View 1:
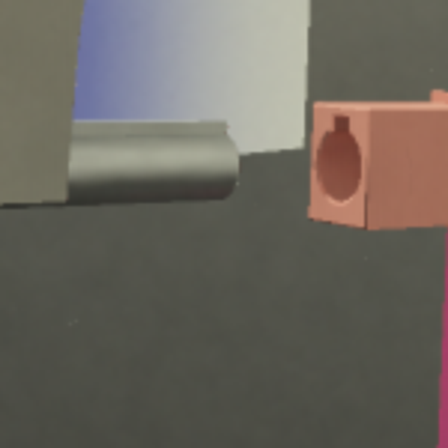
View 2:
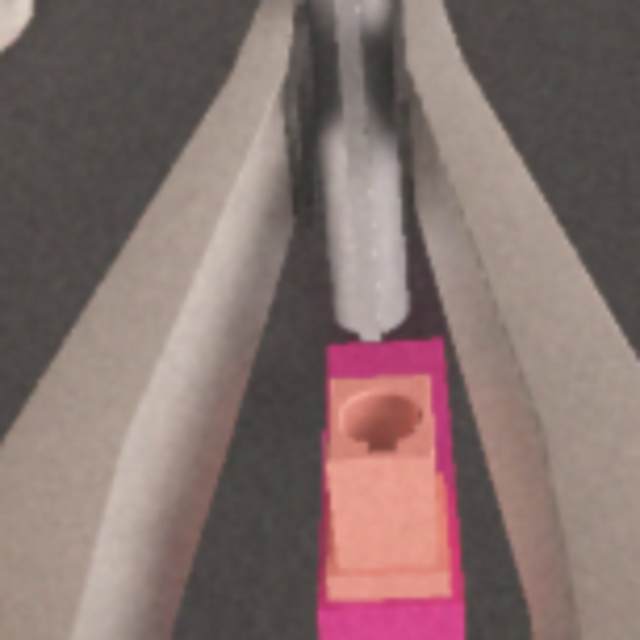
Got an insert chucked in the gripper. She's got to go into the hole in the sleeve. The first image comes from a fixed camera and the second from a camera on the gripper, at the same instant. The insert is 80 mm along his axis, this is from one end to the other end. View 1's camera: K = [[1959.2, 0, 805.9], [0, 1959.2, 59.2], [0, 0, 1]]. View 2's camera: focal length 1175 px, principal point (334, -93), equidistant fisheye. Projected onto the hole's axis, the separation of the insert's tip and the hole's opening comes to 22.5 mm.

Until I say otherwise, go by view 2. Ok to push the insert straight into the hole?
Yes. It's lined up and straight, so push it straight in.
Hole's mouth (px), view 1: (338, 165)
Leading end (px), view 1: (223, 165)
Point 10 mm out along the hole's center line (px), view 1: (288, 166)
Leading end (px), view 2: (371, 313)
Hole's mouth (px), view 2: (379, 416)
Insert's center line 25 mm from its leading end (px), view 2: (361, 176)
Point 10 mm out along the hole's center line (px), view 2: (376, 371)
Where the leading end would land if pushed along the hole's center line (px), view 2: (378, 418)
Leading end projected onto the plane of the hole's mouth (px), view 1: (339, 162)
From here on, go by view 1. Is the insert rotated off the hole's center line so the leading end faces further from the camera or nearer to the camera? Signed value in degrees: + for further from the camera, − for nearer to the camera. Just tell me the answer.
-0.1
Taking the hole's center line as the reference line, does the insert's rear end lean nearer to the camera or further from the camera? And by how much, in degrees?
0.1° further
